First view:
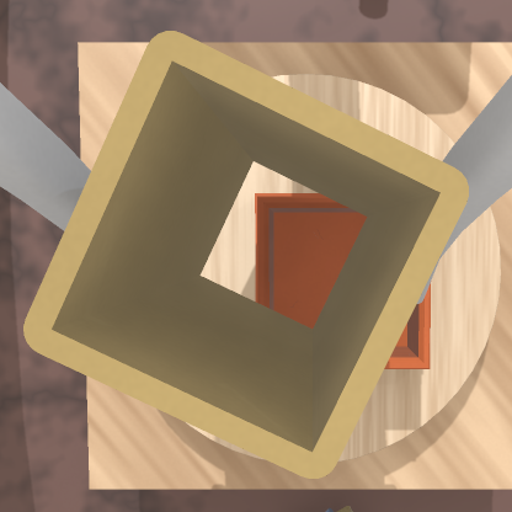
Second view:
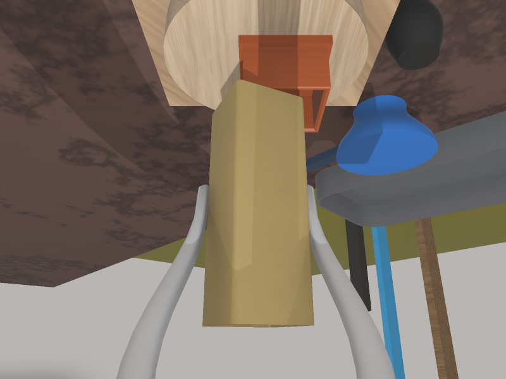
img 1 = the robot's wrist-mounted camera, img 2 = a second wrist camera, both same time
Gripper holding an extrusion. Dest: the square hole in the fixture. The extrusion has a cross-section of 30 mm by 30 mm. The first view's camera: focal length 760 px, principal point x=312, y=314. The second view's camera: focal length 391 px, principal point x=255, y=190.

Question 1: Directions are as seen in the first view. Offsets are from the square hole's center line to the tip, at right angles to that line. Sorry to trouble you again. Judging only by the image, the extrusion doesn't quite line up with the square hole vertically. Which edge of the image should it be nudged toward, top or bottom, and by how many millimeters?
Bottom, 7.7 mm

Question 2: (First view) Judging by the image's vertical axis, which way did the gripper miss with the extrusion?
Up

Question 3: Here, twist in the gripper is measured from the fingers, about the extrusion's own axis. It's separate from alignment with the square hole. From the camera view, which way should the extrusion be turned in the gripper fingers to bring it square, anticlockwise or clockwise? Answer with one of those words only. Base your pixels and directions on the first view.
anticlockwise

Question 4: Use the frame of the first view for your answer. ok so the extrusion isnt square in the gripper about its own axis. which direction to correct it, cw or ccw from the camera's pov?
ccw

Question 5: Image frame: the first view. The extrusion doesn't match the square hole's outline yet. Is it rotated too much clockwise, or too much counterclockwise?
It's rotated too much clockwise.

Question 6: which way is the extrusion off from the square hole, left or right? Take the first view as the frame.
left

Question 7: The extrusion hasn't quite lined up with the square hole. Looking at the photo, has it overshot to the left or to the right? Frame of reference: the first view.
It has overshot to the left.
